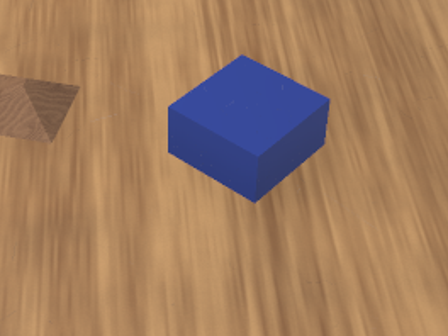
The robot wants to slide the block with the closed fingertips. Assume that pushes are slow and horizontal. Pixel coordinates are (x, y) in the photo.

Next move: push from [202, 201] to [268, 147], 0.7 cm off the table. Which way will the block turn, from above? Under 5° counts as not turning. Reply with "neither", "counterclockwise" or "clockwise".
counterclockwise
